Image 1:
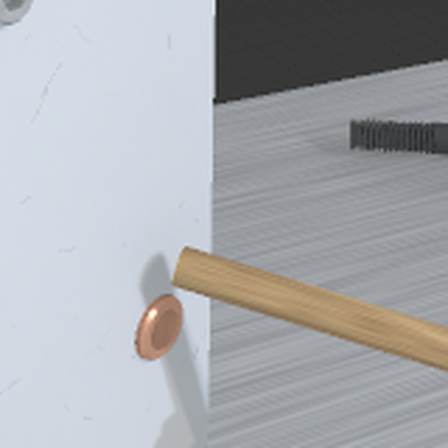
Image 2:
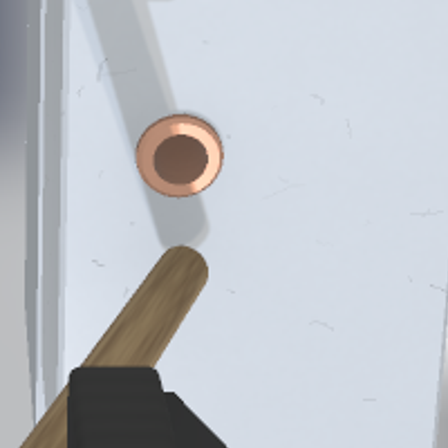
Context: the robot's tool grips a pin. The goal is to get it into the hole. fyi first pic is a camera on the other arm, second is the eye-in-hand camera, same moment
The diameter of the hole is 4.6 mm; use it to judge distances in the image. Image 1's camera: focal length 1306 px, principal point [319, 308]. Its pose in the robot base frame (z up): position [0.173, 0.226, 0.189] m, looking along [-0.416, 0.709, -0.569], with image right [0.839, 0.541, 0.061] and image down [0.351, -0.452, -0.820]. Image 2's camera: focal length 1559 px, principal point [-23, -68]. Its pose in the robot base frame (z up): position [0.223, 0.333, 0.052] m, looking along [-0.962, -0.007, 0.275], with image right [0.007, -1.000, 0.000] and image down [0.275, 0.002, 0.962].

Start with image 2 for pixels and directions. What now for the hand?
Tilt the pin's back end 16° right and 15° away from the camera, pivoting on its leading end. Move the pin 0.24 cm right and 0.88 cm toward the camera. Then push it straight in.

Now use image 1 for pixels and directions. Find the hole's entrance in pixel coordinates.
[164, 329]

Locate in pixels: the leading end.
[179, 266]

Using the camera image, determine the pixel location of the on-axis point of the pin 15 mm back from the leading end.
[319, 309]

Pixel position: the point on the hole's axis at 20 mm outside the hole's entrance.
[321, 401]

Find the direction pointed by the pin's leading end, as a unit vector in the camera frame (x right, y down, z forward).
[-0.95, -0.30, 0.06]

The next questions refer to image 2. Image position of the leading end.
[183, 270]

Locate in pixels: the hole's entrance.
[180, 159]

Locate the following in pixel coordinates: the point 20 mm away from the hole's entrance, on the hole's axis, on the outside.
[217, 274]

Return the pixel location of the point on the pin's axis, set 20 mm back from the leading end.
[125, 356]

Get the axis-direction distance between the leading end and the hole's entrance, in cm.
0.22 cm

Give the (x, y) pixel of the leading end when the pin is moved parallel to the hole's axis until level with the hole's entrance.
[179, 257]

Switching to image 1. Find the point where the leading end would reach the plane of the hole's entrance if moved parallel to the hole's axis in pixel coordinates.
[162, 258]
